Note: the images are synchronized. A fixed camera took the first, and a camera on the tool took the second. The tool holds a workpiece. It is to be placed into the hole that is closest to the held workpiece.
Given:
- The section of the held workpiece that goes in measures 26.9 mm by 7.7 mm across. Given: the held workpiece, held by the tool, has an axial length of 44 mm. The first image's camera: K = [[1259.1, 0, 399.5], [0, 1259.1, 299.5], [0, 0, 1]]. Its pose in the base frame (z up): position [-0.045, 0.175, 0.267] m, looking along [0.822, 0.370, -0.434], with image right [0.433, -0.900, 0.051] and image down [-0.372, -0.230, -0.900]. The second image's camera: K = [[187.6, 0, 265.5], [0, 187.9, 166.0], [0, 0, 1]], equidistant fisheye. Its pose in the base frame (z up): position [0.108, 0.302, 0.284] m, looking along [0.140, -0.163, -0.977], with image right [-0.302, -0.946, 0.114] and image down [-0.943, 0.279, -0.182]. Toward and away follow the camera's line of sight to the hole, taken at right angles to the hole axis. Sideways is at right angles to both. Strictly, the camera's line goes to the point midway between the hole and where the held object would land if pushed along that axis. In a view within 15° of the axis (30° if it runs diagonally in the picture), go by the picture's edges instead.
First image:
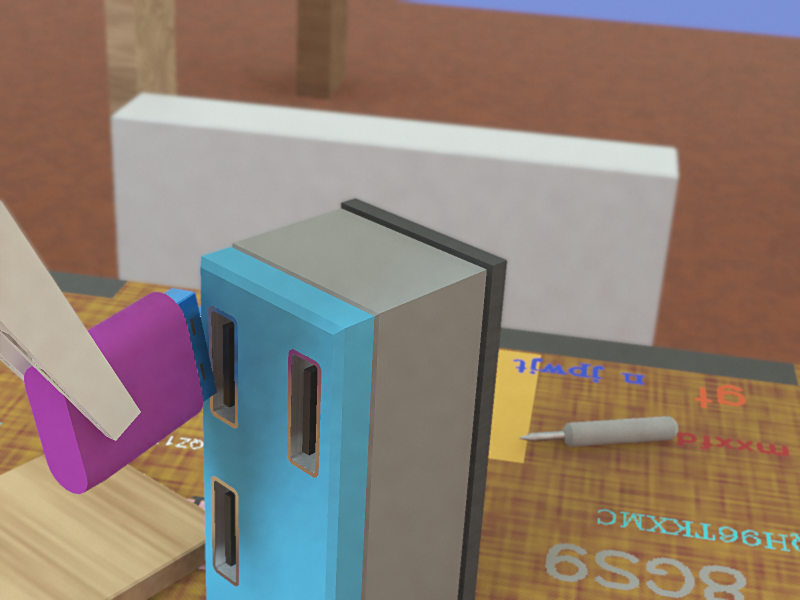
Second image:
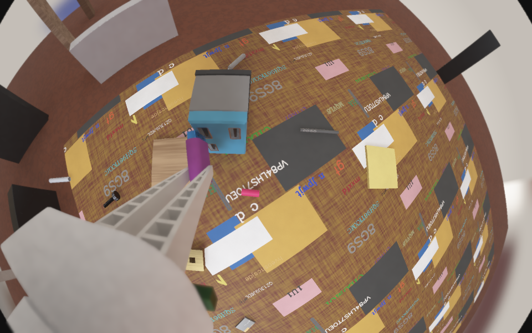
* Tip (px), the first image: x=195, y=340
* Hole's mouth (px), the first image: x=223, y=367
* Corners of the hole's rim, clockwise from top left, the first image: x=211, y=309, x=234, y=322, x=235, y=424, x=213, y=411
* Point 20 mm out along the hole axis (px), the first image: x=154, y=395
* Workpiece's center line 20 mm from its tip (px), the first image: x=135, y=379
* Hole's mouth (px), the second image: x=205, y=133
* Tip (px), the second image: x=196, y=134
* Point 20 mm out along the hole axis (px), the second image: x=203, y=154
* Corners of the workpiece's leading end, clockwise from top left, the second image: x=186, y=131, x=194, y=129, x=205, y=136, x=198, y=138
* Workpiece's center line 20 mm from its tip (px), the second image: x=198, y=156
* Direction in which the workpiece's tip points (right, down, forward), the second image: [-0.16, -0.99, 0.07]
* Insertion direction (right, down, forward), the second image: [0.01, -0.98, 0.18]
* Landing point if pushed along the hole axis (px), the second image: x=197, y=131
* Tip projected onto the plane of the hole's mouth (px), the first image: x=206, y=336

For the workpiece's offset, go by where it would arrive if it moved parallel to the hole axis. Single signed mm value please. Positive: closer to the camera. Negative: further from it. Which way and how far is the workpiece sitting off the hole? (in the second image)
4.1

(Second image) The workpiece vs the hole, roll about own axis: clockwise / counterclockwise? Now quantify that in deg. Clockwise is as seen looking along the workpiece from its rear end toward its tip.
8° counterclockwise

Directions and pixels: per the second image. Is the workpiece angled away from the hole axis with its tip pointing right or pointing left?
Left

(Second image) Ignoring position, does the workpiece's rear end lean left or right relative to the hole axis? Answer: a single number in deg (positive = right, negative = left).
11

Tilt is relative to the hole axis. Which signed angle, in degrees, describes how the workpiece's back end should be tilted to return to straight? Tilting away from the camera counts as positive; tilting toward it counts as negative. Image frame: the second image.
-3°

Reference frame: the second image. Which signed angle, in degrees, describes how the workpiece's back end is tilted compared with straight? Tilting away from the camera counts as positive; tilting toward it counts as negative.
+3°
